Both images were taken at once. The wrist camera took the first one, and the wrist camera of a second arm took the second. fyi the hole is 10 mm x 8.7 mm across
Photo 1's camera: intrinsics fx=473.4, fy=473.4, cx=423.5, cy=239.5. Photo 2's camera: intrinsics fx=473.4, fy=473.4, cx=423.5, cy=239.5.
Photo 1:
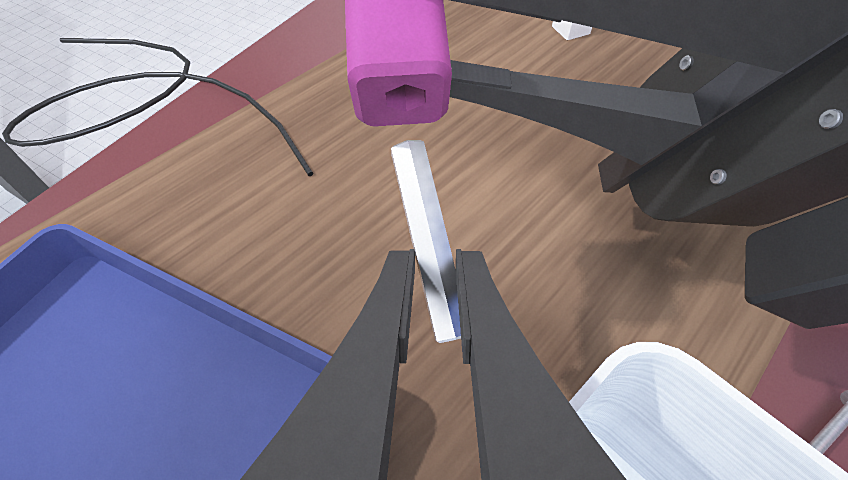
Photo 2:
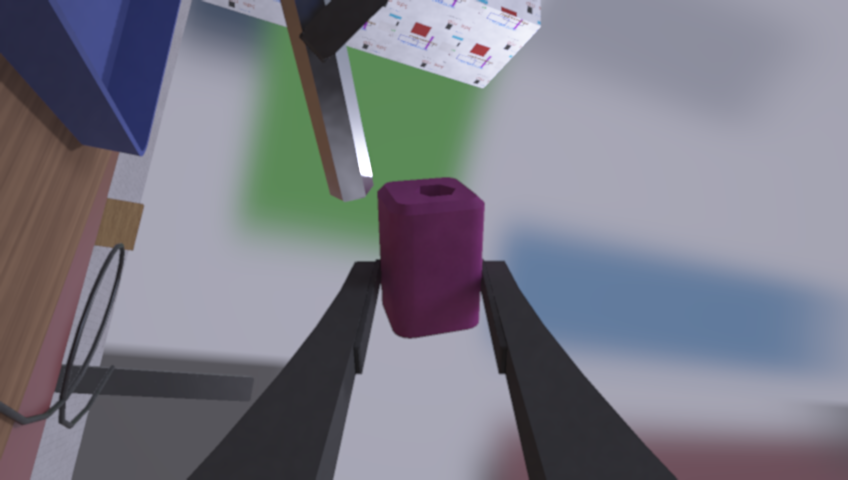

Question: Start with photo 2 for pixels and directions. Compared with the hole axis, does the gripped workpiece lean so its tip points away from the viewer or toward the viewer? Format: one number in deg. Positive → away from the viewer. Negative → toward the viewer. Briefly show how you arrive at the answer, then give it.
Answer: If it were straight, the gripped workpiece would be seen about 73° from end-on
It's seen about 63° from end-on
Its back end leans 73 - 63 = 10° toward the viewer, so its tip points away from the viewer
=> 10
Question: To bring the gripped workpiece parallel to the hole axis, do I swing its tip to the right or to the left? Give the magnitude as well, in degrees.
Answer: 7 degrees left
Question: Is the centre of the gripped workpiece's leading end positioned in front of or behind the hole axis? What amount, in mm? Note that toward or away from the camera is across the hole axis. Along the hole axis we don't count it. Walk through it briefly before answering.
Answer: Photo 2: tip at (352, 192), hole at (435, 190)
Photo 1: tip at (406, 146), hole at (405, 98)
Let g be the gap along the axis, d the offset away from photo 2's camera, and s the offset to the right in photo 2
s ≈ -18.5 mm
In photo 2 it looks -0.5 mm out along the axis: 0.96 g + 0.29 d + 0.03 s = -0.5
In photo 1 it looks -0.7 mm across the axis (right is positive): -0.97 d + 0.23 s = -0.7
Solving: g = 1.2 mm, d = -3.7 mm
=> 3.7 mm in front
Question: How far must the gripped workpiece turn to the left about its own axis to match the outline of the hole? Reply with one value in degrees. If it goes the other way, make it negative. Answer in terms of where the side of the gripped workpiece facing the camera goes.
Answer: -2
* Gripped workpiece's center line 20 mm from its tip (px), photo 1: (424, 220)
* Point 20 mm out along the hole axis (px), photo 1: (412, 181)
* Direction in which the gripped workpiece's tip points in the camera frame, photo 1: [-0.23, -0.96, 0.15]
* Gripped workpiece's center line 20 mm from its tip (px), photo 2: (332, 102)
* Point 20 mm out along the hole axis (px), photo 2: (435, 100)
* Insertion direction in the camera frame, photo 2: [0.00, 0.92, 0.39]
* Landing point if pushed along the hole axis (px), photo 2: (352, 196)
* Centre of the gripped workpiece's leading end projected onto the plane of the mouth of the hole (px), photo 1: (406, 142)
